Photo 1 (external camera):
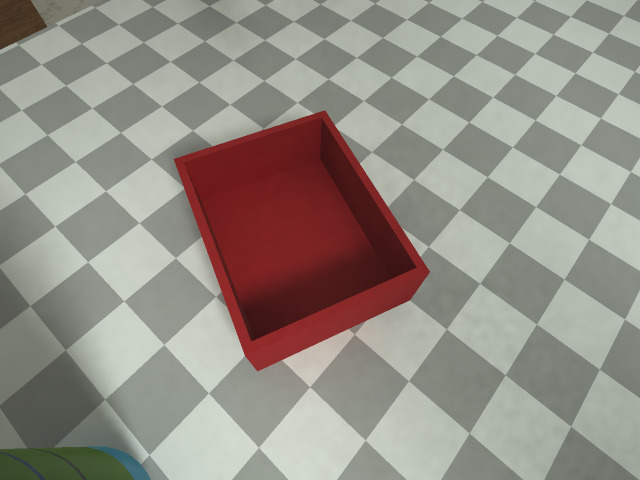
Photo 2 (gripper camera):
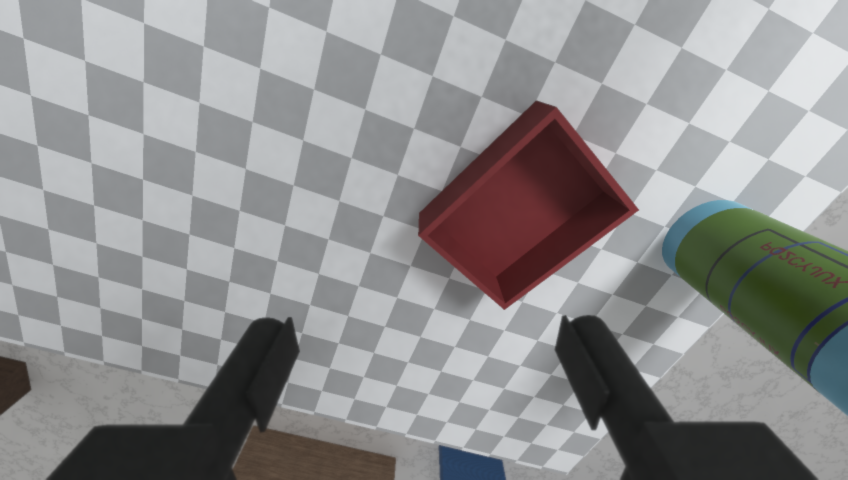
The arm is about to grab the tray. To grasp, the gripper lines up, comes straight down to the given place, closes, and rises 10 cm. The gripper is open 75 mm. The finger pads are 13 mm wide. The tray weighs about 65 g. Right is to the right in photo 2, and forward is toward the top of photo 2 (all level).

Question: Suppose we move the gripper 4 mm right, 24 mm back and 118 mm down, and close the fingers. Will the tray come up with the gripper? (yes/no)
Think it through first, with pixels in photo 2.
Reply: Open fingertips: (371, 231) and (491, 230)
Their height above the table: 31 mm
Way in: clear.
The fingers overlap it by 5 mm from their tips.
Width at the pads: 11 mm
Once gripped, the pads press on it about 20° from head-on.
Weight: about 65 g
Center of mass: (517, 208), 60 mm horizontally from the middle of where it's gripped
The pads can hold that.
Answer: yes

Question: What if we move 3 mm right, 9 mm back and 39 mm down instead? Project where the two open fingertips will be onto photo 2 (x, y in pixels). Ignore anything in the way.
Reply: (339, 283) and (526, 281)
